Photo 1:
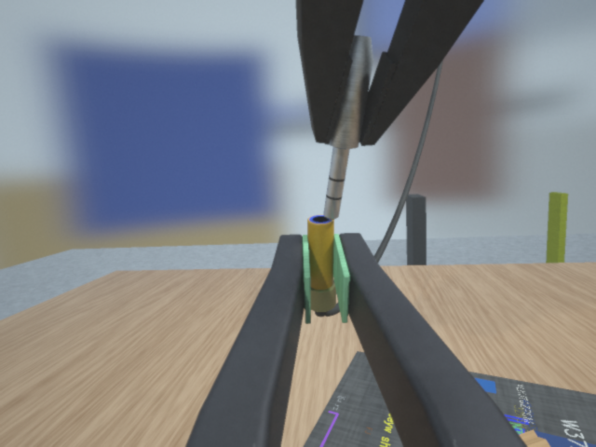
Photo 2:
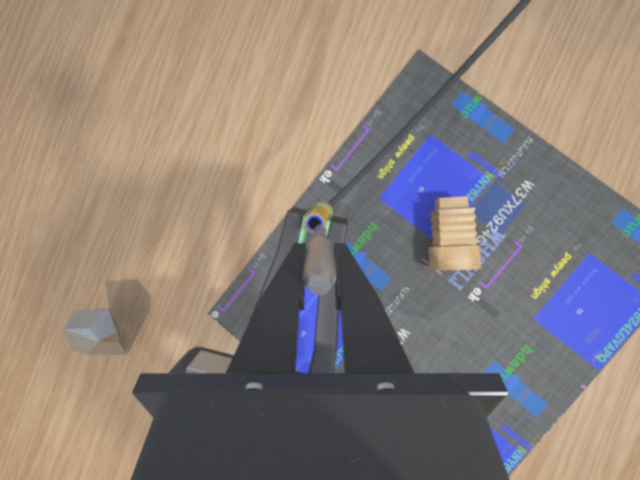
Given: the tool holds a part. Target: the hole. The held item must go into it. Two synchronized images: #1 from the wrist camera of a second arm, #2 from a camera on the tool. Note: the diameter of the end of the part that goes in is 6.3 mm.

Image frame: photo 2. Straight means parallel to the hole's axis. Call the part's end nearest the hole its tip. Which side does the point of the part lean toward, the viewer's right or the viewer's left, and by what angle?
The viewer's left, 5.7°
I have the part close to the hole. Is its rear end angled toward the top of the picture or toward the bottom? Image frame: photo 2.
Bottom
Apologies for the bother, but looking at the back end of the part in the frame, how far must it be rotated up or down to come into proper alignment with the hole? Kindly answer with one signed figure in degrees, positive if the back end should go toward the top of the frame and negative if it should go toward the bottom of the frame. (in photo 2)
+5.8°
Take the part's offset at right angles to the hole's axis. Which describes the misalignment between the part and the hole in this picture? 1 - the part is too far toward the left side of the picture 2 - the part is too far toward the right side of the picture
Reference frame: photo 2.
2
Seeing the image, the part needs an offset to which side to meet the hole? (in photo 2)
The left
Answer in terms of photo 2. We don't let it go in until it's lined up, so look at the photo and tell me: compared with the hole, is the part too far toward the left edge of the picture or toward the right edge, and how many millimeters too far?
Toward the right edge, 3.4 mm
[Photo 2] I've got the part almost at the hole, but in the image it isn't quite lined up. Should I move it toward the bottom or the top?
top
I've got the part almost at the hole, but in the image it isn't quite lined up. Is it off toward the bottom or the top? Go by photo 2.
bottom
